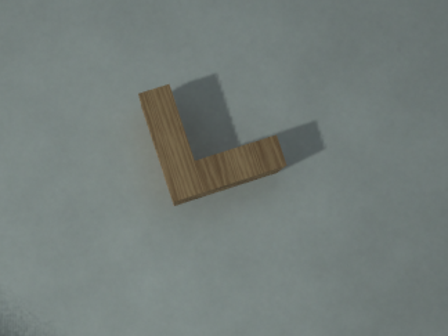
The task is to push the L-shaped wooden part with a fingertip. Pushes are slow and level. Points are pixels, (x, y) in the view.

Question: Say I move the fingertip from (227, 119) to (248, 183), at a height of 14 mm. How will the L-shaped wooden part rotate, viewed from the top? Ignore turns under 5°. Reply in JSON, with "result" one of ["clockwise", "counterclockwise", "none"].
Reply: {"result": "clockwise"}
